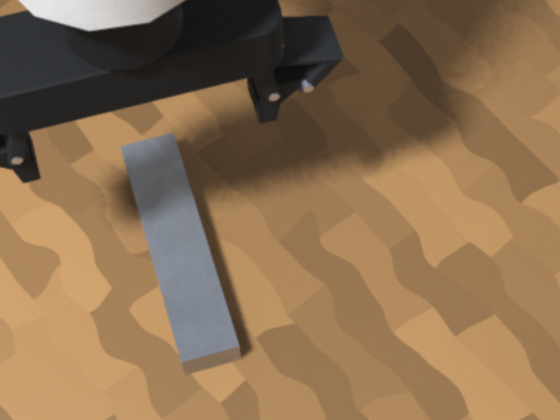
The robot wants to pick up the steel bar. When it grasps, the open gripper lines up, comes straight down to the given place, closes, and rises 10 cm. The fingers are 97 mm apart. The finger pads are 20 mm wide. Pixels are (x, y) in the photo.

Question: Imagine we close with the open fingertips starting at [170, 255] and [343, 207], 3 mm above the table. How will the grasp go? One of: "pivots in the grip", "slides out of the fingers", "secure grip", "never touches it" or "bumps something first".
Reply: bumps something first
